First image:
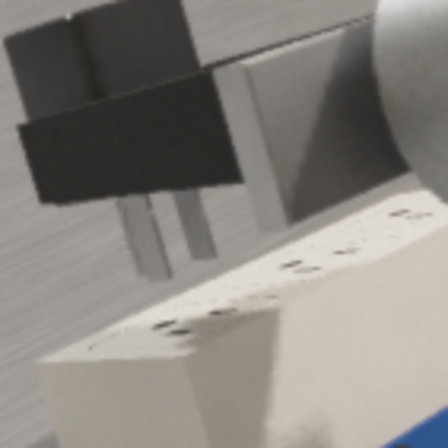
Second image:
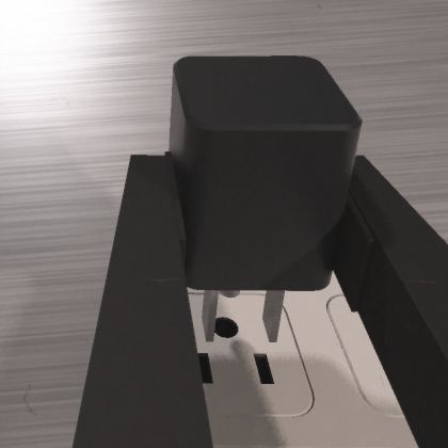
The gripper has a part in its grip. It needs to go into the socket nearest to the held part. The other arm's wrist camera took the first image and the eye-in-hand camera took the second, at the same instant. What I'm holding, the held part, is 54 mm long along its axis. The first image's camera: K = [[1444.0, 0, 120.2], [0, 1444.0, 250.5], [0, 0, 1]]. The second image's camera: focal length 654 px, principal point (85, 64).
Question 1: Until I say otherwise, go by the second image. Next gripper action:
It's lined up and straight, so push it straight in.
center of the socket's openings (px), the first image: (182, 323)
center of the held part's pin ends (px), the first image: (167, 272)
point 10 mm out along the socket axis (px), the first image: (168, 276)
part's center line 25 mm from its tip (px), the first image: (131, 153)
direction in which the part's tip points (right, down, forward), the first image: [0.29, 0.95, 0.13]
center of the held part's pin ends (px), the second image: (233, 311)
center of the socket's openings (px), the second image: (229, 348)
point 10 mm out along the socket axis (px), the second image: (233, 315)
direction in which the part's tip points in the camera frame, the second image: [0.01, 0.90, 0.43]
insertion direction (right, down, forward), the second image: [0.01, 0.90, 0.43]
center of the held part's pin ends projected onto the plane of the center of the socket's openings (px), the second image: (229, 348)
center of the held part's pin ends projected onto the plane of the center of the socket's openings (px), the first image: (182, 323)
